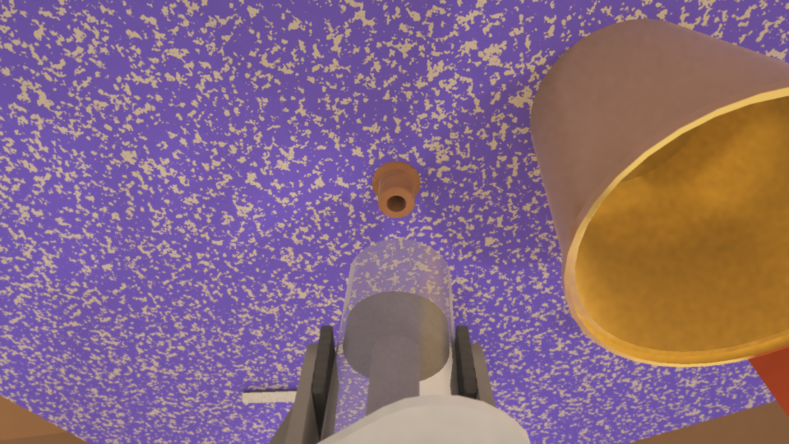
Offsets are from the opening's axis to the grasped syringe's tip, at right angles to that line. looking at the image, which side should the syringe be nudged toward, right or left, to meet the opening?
left
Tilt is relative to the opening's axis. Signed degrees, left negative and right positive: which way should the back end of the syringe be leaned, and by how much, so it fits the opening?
+3°
